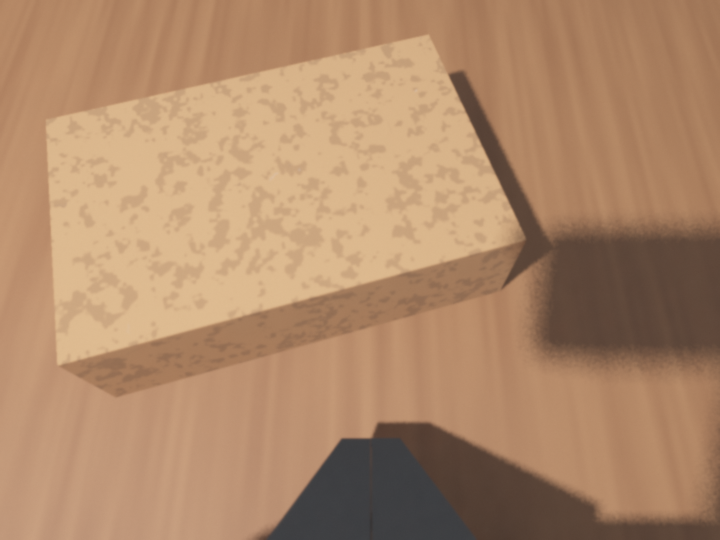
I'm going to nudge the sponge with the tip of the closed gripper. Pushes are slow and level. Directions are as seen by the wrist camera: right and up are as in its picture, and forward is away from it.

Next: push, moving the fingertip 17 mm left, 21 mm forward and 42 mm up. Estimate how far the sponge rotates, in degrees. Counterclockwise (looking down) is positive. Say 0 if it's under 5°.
0

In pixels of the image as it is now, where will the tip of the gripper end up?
(302, 271)

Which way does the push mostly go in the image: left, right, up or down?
up

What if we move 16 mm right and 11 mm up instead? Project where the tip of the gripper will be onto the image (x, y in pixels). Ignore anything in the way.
(445, 410)
